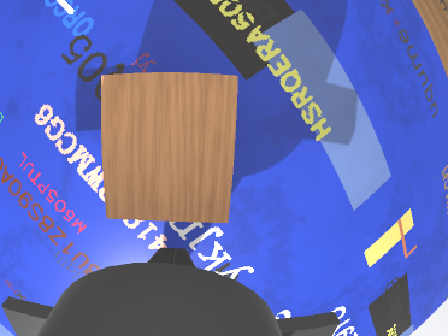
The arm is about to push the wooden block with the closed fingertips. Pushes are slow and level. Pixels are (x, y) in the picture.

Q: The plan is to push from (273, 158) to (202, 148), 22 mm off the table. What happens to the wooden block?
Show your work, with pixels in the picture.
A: In the picture, it goes mostly left.
The center of mass is at (170, 143).
The push's line passes through the center of mass.
Pushing left, through the center of mass, slides it with almost no turn.
Answer: It slides along with almost no turn.
